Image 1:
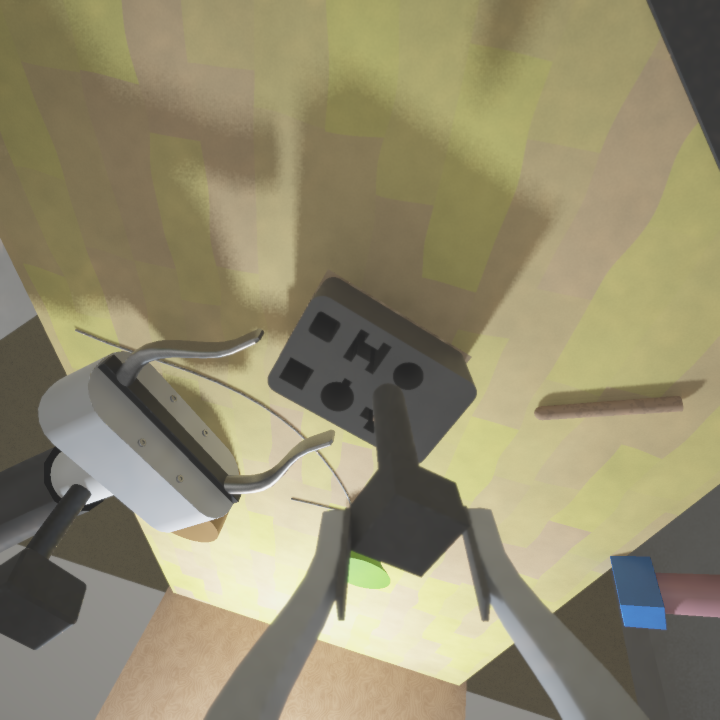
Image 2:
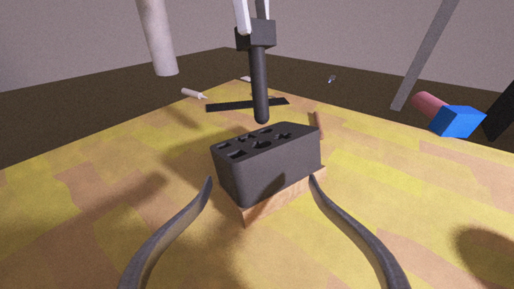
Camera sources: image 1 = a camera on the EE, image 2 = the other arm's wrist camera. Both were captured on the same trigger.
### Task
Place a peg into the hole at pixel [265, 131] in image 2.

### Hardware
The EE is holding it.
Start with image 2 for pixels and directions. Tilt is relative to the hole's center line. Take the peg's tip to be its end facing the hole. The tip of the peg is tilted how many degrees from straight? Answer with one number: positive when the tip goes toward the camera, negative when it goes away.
+3°

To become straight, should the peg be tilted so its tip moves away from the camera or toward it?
It should be tilted so its tip moves away from the camera.

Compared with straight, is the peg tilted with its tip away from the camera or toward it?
It's tilted with its tip toward the camera.

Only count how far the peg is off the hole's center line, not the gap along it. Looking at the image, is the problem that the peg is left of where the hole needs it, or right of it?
It's left of it.

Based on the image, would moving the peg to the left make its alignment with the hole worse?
Yes

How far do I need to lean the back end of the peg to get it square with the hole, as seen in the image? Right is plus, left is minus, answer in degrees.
-5°

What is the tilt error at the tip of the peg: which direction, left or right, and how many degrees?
Left, 5°

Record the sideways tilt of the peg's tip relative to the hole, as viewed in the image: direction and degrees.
Left, 5°

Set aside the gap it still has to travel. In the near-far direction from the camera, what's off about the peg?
It's too near the camera.
